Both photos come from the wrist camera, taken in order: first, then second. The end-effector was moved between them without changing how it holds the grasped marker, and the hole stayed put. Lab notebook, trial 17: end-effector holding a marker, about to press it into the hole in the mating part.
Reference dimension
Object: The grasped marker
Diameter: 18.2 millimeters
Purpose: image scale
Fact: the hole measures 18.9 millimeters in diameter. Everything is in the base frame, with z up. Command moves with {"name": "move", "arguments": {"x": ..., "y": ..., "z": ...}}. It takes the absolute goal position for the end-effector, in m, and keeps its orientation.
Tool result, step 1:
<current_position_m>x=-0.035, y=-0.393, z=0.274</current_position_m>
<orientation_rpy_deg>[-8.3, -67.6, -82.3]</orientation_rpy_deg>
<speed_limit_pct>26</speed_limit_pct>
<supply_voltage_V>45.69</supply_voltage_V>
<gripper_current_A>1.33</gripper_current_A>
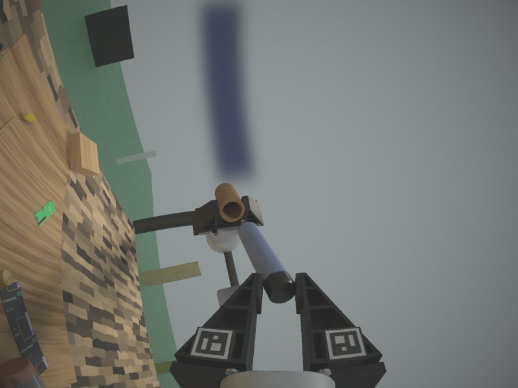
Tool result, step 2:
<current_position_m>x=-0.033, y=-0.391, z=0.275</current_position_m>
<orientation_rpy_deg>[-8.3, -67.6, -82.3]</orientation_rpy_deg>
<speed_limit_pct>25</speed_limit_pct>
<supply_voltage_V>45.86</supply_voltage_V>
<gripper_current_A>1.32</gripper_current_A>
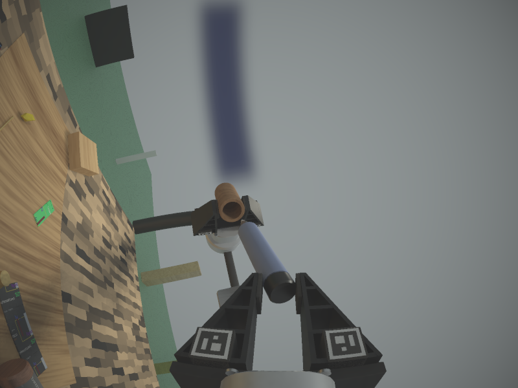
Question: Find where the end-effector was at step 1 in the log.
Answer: x=-0.035, y=-0.393, z=0.274
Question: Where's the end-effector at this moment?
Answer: x=-0.033, y=-0.391, z=0.275
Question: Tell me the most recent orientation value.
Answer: [-8.3, -67.6, -82.3]
